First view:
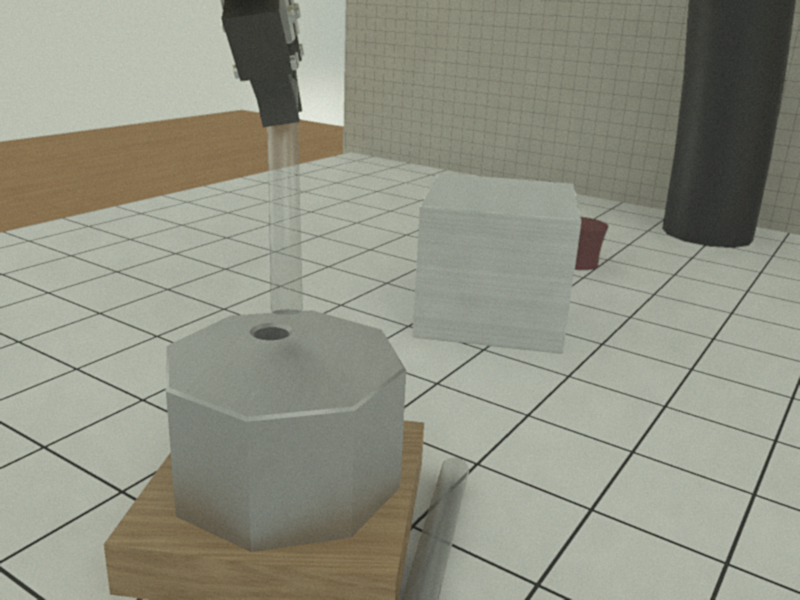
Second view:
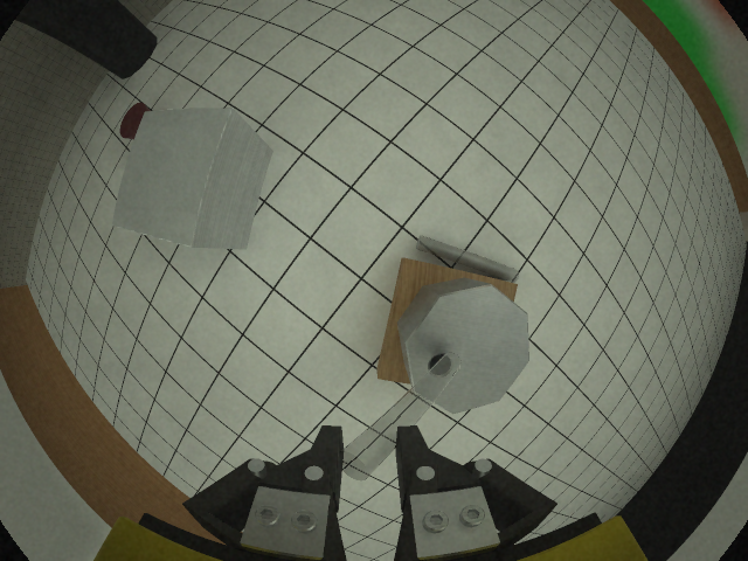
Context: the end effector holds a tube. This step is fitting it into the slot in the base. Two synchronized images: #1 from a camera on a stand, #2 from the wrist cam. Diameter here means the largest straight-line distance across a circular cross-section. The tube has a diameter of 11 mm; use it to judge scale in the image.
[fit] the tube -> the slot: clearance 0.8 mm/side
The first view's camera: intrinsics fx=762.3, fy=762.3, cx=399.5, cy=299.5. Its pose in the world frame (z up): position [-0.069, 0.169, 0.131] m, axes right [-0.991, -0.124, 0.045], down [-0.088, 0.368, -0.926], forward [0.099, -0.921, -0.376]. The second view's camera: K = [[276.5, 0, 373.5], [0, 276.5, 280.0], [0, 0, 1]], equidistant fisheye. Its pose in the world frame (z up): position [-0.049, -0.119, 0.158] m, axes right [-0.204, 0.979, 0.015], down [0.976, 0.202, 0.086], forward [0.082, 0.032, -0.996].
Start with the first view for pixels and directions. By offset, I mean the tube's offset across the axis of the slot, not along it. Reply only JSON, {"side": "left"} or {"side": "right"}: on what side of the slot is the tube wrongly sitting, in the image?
{"side": "right"}
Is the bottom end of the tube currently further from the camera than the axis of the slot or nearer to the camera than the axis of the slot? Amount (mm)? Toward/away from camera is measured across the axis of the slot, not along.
Nearer, 3.8 mm
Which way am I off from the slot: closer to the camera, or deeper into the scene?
Closer to the camera.
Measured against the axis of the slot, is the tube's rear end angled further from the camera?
Yes
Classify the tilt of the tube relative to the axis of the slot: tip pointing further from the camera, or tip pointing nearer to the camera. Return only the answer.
Nearer
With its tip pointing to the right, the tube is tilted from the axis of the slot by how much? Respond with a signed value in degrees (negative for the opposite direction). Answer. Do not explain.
0
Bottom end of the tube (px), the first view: [286, 312]
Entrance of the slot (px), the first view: [271, 331]
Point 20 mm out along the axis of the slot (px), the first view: [270, 278]
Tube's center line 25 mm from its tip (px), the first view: [285, 242]
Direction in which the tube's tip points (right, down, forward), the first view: [0.05, 0.98, -0.20]
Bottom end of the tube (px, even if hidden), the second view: [451, 361]
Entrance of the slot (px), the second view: [440, 365]
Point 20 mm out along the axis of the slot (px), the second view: [450, 380]
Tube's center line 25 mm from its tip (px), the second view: [434, 381]
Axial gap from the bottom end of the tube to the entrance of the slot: 8.9 mm
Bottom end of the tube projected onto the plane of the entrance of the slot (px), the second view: [447, 355]
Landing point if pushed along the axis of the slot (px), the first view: [287, 335]
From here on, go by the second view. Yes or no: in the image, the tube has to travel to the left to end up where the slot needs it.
Yes
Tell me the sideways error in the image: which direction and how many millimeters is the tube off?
Right, 3.4 mm
